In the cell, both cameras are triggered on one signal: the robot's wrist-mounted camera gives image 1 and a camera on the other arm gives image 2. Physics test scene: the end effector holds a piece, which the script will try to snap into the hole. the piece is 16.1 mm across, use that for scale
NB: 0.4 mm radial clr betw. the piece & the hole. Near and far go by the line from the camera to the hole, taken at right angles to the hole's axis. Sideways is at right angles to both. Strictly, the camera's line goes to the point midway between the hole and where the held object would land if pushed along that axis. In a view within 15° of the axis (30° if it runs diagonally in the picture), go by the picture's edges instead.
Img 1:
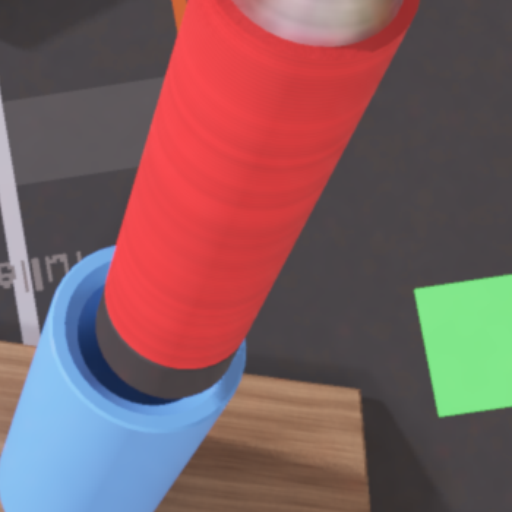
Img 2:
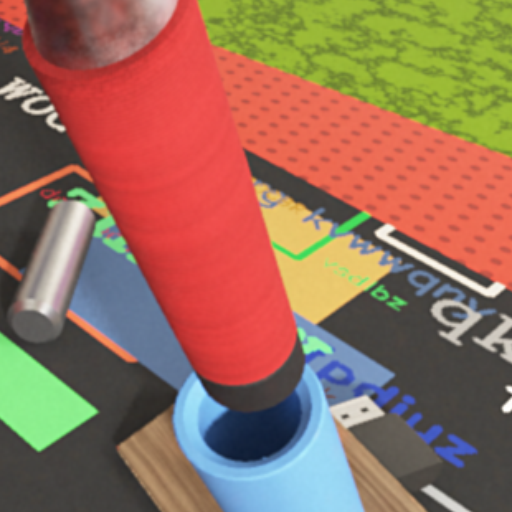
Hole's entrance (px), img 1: (147, 333)
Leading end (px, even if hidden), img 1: (163, 333)
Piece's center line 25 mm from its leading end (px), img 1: (201, 241)
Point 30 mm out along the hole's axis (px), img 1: (199, 227)
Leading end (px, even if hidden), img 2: (251, 366)
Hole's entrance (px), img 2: (245, 409)
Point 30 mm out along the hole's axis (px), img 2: (197, 313)
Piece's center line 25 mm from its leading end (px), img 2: (216, 281)
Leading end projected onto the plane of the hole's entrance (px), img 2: (264, 394)
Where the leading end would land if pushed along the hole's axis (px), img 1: (148, 363)

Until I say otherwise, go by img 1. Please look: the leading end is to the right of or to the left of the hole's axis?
Right

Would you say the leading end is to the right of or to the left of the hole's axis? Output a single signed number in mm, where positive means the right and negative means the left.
+2

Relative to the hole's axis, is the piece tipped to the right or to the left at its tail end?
Left

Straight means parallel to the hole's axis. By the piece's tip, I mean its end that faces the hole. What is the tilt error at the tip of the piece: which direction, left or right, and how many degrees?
Right, 2°

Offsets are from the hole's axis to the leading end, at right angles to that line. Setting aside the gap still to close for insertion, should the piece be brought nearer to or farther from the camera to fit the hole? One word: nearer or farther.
farther

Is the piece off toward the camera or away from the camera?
toward the camera
